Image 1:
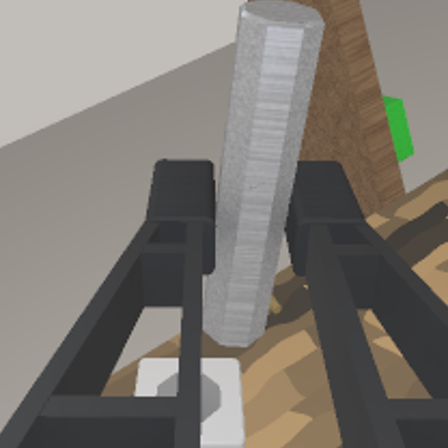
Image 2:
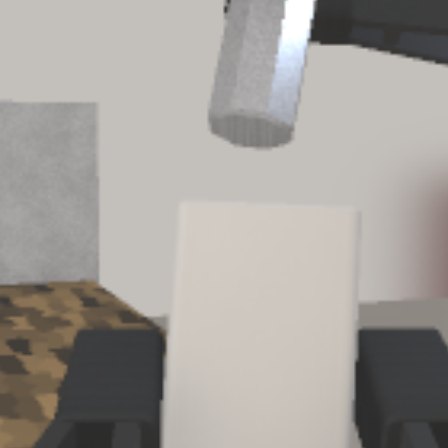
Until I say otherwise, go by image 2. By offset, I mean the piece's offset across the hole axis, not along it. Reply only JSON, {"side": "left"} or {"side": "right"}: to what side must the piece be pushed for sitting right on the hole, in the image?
{"side": "right"}
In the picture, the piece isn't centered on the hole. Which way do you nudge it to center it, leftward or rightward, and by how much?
Rightward, 3 mm
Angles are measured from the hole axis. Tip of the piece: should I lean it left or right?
Right.
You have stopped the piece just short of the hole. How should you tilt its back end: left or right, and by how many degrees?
Left, 6.4°
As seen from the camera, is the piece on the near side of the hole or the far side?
far
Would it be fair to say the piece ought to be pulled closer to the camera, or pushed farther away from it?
pulled
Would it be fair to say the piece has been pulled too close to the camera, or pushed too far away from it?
pushed
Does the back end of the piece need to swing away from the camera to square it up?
No
